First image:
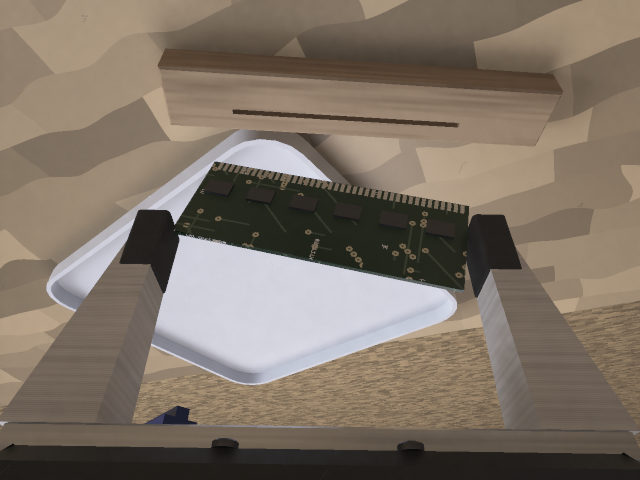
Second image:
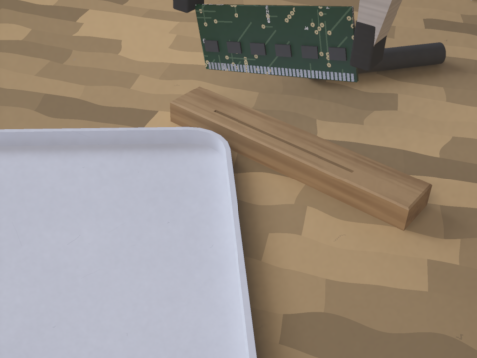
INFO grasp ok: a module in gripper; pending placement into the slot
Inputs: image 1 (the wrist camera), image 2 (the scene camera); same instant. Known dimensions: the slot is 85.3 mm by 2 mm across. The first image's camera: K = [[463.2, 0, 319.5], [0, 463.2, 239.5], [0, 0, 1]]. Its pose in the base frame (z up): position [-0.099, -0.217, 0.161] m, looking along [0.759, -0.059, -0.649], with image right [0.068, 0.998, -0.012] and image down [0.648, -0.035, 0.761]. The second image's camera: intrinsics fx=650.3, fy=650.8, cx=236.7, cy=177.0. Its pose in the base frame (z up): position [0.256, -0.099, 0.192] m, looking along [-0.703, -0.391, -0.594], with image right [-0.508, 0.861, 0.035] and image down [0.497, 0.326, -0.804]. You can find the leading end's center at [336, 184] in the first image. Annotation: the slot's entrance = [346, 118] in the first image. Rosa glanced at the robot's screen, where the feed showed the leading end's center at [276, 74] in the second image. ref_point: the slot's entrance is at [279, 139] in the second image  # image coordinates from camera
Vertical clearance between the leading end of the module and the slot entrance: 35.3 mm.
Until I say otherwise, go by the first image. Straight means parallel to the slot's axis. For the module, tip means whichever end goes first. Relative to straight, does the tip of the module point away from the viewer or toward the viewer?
away
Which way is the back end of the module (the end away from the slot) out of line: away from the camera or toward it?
Toward it
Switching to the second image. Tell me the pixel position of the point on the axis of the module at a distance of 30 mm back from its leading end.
[268, 12]
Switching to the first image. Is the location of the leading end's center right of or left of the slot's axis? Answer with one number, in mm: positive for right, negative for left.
-4.3
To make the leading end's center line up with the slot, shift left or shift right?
Right
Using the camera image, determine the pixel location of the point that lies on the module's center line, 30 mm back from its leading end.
[313, 252]
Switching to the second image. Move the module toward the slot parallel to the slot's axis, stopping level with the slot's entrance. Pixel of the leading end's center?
[271, 137]
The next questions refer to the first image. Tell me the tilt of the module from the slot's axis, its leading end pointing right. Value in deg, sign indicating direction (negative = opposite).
13
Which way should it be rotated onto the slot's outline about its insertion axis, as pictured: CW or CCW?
CW
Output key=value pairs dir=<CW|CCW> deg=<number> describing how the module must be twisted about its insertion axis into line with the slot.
dir=CW deg=3
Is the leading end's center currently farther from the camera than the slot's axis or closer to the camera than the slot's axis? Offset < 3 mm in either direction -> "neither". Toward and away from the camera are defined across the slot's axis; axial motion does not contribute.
neither
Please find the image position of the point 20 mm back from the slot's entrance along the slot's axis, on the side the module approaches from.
[348, 152]
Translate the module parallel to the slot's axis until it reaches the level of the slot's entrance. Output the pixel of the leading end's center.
[335, 120]
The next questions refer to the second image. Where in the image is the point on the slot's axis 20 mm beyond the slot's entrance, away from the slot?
[282, 104]
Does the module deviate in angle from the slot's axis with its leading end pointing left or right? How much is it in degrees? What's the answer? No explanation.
Right, 11°
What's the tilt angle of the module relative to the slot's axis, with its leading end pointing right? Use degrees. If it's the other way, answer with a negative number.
11
